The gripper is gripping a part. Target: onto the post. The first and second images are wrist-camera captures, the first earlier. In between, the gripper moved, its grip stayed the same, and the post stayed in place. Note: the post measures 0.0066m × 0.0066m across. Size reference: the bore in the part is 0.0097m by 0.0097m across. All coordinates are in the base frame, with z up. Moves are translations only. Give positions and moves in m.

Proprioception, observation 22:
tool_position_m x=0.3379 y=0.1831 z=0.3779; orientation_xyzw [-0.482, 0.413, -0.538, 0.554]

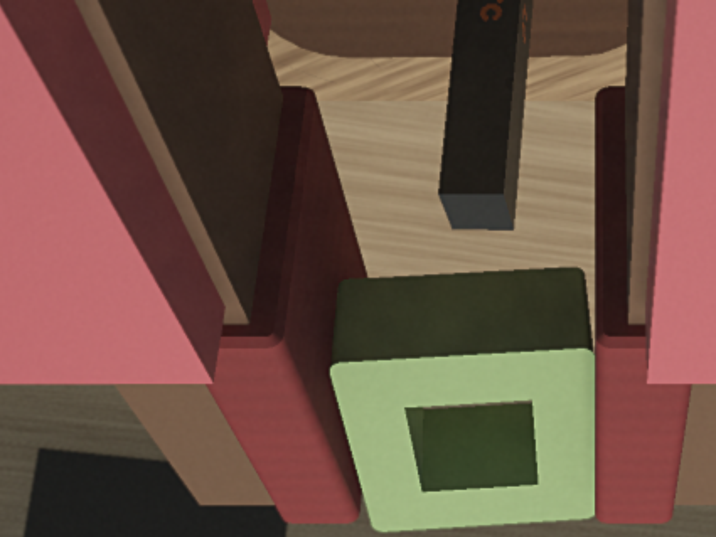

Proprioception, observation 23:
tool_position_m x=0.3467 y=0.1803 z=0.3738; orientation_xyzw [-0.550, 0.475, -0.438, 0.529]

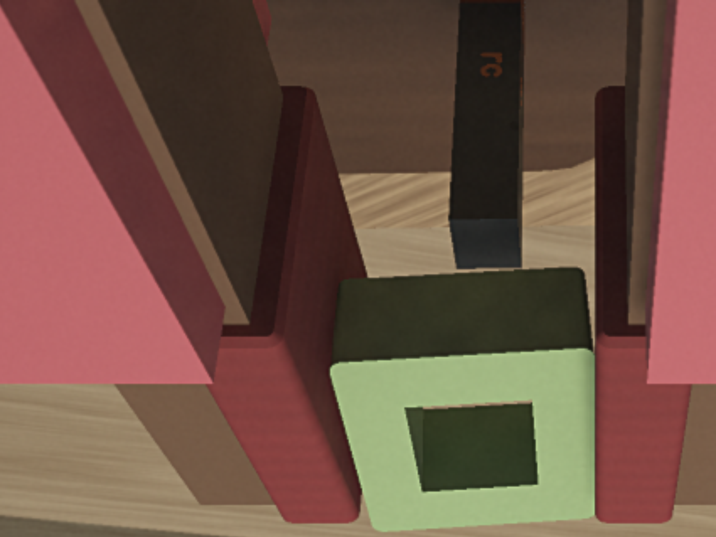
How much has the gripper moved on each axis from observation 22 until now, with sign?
x=0.0088 y=-0.0028 z=-0.0041
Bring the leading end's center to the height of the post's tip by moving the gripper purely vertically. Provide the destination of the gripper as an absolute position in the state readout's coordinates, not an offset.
x=0.3467 y=0.1803 z=0.3535
